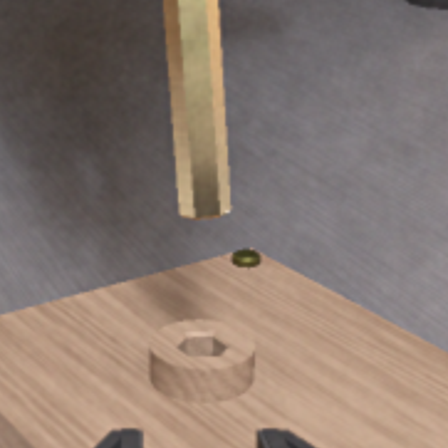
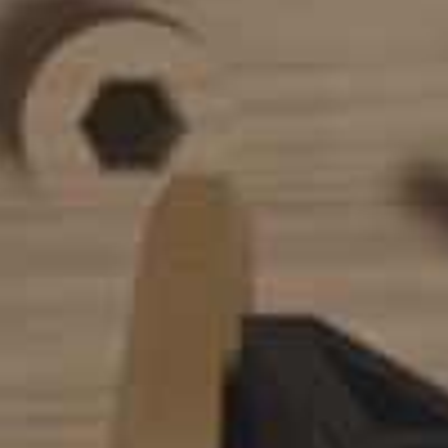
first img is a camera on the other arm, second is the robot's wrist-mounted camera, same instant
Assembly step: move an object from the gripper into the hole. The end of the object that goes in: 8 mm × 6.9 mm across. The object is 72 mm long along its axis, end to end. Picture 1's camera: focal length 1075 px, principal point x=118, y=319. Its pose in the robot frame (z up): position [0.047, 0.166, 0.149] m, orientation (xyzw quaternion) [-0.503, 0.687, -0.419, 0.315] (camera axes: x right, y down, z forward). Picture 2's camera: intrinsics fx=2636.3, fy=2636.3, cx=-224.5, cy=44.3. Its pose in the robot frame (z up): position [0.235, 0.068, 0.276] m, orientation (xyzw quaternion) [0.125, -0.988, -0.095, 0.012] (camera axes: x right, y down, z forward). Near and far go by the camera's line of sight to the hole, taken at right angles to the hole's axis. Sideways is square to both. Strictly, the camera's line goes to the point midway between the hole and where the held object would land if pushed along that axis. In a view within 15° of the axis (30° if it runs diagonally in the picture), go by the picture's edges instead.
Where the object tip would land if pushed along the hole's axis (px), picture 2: x=155, y=143
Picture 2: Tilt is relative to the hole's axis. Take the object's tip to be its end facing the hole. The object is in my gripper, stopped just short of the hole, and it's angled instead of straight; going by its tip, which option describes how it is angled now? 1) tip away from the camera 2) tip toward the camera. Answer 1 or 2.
1
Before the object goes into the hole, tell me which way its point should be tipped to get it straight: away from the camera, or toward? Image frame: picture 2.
Toward
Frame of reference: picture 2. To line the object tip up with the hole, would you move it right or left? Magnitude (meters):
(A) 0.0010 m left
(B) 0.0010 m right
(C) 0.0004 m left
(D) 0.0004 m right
A
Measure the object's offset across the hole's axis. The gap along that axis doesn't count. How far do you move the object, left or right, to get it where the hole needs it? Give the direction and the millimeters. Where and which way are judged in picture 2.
1.0 mm left
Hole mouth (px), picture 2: x=129, y=125
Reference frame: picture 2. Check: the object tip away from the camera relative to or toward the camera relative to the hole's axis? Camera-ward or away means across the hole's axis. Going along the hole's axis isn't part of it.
Away
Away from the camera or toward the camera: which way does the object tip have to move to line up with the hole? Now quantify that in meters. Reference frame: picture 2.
0.0025 m toward
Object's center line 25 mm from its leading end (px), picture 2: x=193, y=310
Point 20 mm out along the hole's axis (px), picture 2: x=164, y=184
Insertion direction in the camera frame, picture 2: [0.00, -0.19, 0.98]
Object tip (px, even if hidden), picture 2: x=201, y=218
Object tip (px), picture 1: x=205, y=214
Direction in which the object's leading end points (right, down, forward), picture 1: [0.09, 0.95, 0.30]
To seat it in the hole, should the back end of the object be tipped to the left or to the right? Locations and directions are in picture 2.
right
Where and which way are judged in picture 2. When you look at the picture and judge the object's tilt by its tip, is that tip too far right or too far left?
The tip is too far right.
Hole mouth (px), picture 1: x=202, y=343
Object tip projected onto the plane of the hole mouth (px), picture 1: x=202, y=351
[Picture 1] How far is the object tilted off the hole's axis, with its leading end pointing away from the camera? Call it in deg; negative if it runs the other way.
-9
